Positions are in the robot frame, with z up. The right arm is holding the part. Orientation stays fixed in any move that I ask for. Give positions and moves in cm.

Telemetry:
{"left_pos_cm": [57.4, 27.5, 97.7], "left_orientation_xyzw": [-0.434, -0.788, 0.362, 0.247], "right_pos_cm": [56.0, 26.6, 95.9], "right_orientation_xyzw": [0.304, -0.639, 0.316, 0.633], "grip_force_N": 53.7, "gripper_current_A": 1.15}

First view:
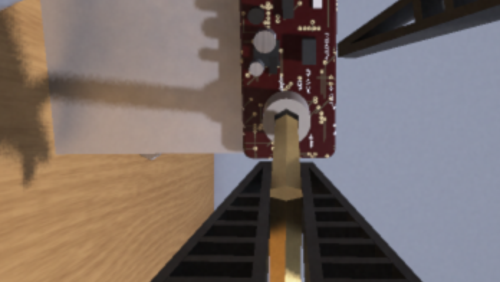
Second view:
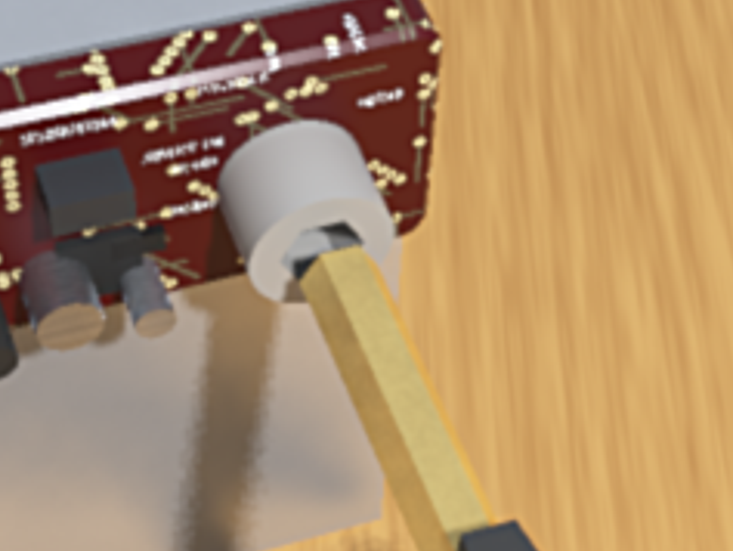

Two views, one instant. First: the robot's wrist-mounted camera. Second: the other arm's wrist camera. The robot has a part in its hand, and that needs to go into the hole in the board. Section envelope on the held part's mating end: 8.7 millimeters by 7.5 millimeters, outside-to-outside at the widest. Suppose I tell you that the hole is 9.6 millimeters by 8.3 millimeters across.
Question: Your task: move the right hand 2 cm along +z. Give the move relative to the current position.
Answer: [0.0, 0.0, 2.0]

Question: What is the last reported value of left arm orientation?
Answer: [-0.434, -0.788, 0.362, 0.247]
